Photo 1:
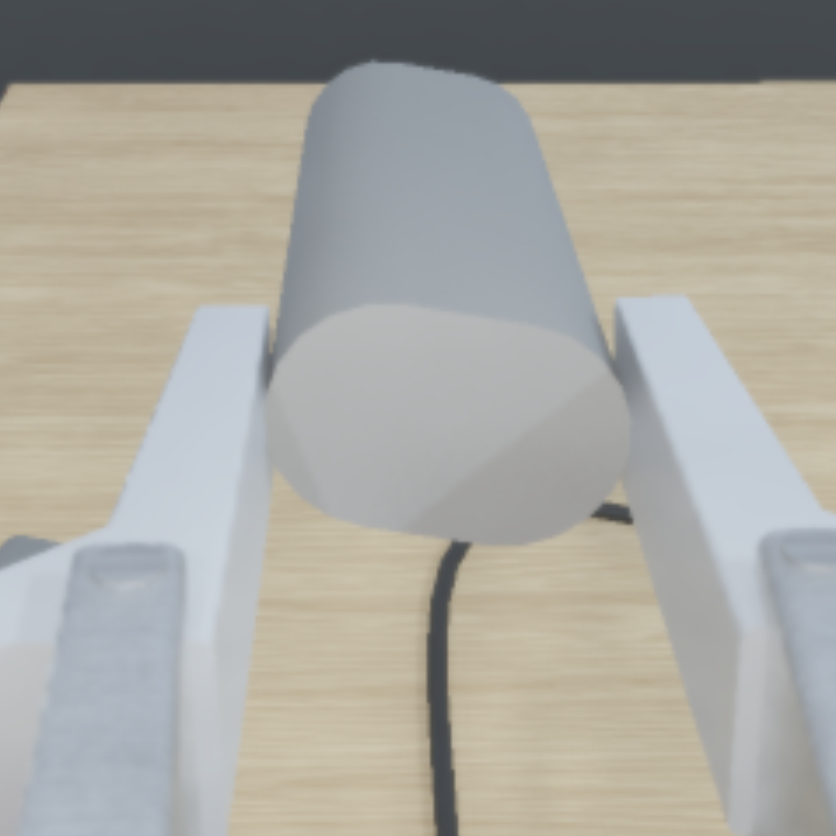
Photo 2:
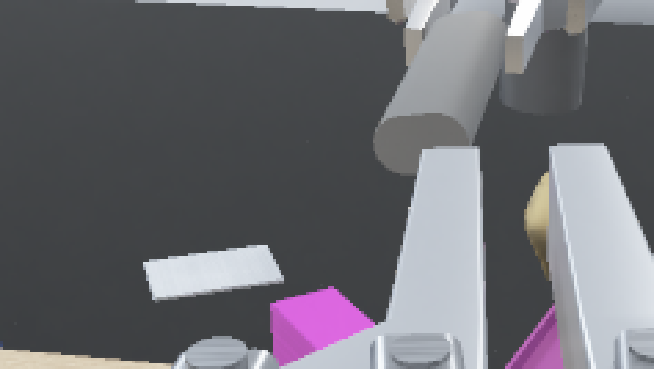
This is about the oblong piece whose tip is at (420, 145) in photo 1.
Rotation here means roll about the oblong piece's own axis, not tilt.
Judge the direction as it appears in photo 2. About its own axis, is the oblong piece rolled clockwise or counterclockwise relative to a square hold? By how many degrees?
11° counterclockwise

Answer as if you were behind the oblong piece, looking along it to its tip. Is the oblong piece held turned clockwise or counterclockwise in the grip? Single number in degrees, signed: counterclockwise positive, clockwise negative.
-11

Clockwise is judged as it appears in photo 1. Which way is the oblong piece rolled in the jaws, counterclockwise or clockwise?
Clockwise

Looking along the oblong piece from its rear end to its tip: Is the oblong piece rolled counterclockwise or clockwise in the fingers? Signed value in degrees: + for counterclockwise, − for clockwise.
-11
